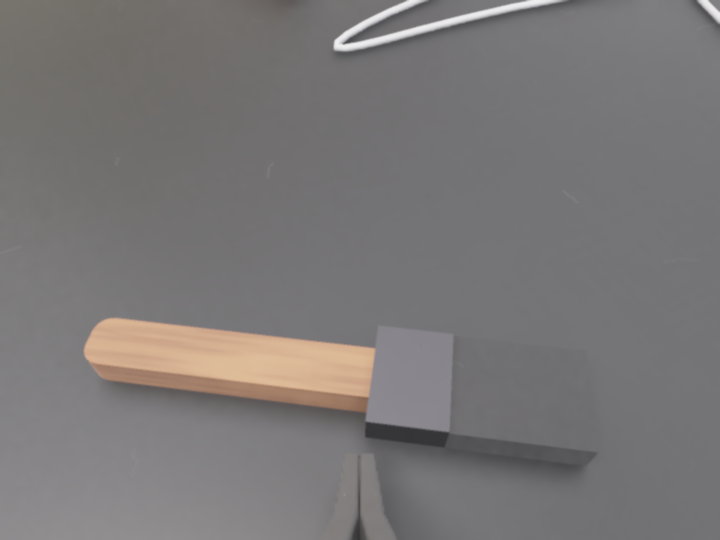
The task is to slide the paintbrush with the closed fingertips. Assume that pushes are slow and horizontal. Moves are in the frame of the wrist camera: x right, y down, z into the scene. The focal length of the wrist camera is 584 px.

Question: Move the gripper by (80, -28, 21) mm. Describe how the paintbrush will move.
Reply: It slides, and turns counterclockwise by about 15° (seen from above).

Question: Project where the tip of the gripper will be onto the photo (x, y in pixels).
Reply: (600, 383)
